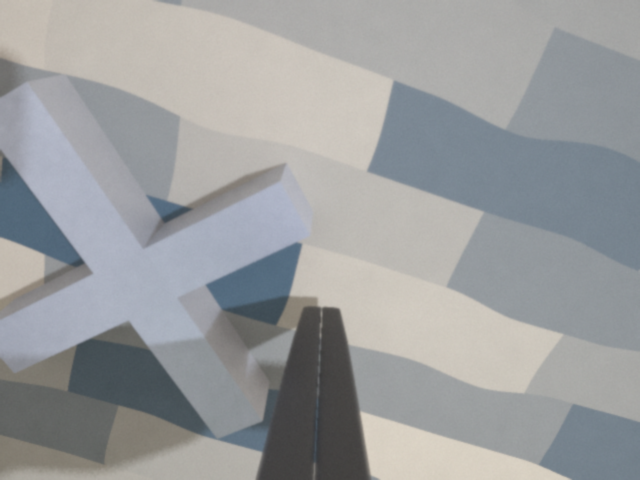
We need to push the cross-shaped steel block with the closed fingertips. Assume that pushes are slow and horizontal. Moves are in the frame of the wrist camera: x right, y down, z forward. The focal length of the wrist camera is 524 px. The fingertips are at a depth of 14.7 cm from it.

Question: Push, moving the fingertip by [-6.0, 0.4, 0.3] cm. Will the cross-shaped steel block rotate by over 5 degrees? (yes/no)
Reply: yes
